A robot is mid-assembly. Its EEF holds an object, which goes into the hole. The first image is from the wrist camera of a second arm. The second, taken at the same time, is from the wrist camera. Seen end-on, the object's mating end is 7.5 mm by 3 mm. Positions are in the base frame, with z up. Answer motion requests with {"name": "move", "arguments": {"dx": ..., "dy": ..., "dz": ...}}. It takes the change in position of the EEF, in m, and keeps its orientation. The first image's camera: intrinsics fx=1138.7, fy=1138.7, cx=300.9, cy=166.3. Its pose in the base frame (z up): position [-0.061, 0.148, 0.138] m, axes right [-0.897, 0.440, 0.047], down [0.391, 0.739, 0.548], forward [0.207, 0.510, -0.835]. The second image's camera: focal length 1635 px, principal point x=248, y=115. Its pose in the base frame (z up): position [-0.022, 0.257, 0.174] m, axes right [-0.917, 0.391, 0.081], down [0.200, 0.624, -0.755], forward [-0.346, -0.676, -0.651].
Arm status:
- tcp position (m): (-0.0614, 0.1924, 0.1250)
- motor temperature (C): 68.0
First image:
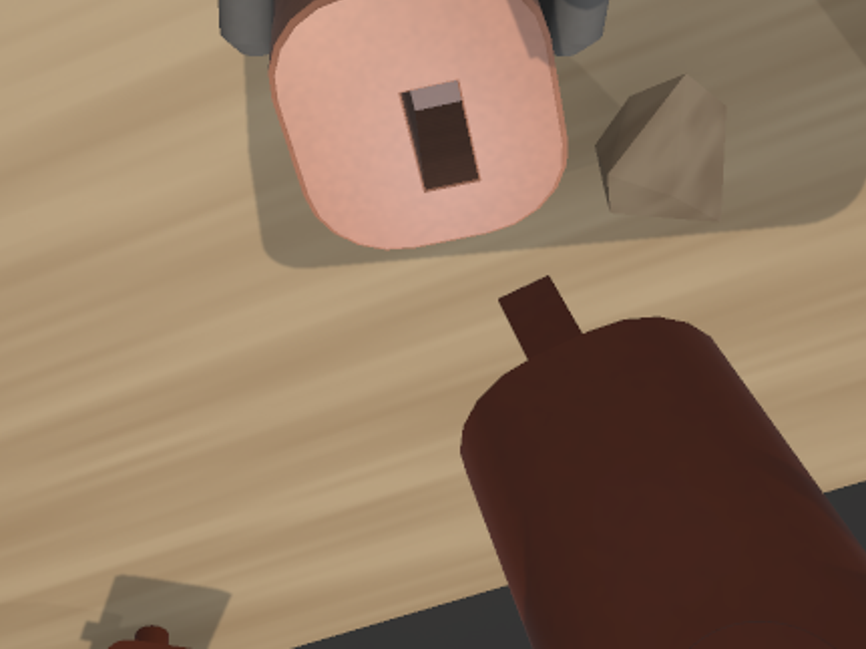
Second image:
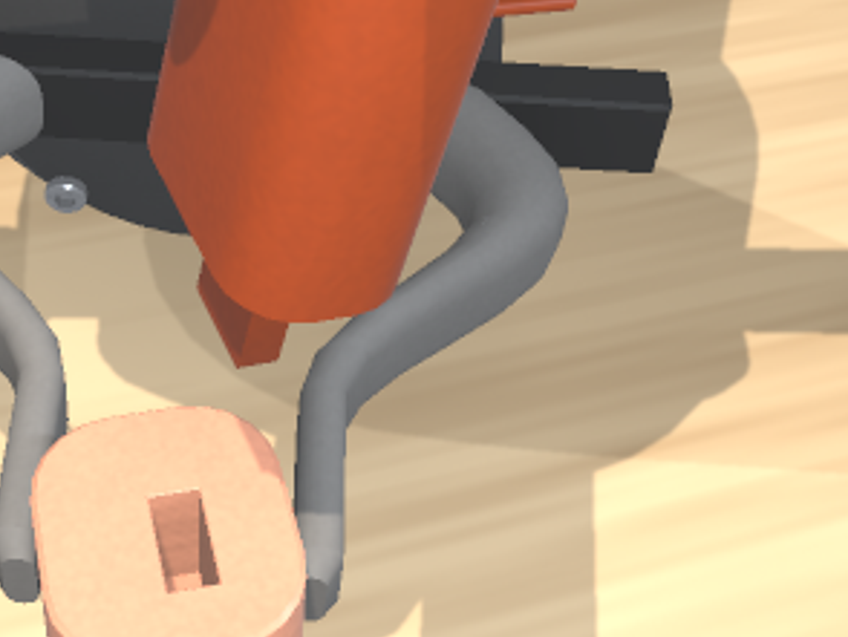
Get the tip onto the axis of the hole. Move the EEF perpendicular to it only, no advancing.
{"name": "move", "arguments": {"dx": 0.0040, "dy": 0.0000, "dz": -0.0002}}
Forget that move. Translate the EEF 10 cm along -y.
{"name": "move", "arguments": {"dx": 0.0000, "dy": -0.1000, "dz": 0.0000}}
